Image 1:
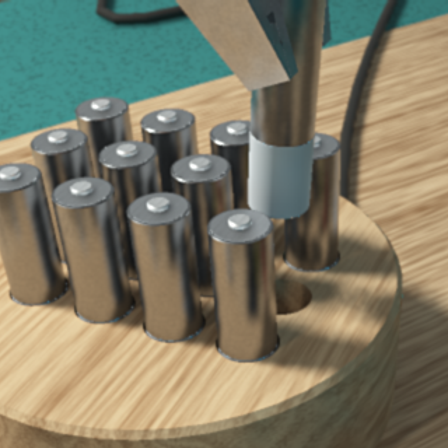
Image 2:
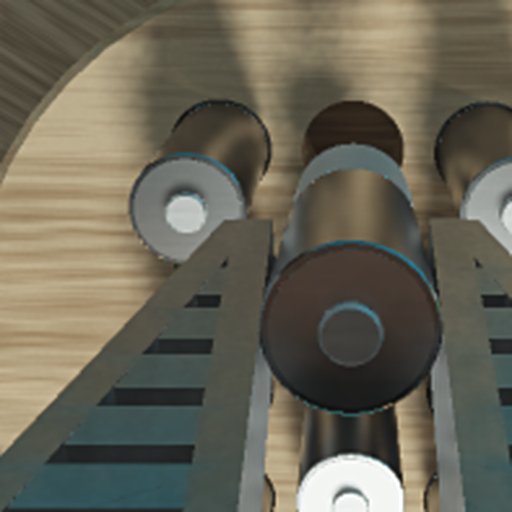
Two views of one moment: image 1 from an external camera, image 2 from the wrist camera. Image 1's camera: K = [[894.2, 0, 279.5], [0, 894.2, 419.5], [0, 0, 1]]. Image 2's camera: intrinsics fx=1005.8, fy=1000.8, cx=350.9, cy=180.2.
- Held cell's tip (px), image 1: (278, 203)
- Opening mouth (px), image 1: (281, 296)
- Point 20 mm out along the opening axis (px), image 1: (279, 227)
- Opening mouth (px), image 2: (353, 150)
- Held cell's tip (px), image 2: (353, 199)
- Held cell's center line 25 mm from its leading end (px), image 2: (352, 249)
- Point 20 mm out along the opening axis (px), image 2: (353, 185)
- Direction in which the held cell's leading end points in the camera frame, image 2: [0.01, -0.19, 0.98]
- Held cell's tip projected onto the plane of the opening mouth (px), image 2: (352, 150)
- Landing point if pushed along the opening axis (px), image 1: (281, 296)
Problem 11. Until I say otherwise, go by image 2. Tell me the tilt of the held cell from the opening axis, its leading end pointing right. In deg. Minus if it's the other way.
0.3
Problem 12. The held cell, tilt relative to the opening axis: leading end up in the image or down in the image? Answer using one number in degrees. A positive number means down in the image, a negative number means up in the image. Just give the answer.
4.5
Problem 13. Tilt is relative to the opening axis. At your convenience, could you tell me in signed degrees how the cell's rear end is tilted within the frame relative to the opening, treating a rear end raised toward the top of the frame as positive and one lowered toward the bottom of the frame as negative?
+4.5°
